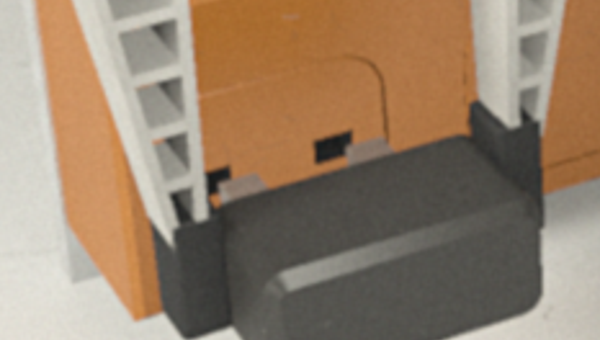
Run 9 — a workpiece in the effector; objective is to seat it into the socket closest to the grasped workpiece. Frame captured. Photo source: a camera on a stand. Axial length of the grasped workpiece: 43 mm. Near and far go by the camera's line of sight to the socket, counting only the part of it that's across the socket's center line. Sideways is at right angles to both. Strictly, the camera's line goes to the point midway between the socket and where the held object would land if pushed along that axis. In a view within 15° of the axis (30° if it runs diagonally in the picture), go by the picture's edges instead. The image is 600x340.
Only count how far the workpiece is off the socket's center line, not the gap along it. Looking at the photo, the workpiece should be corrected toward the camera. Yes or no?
No
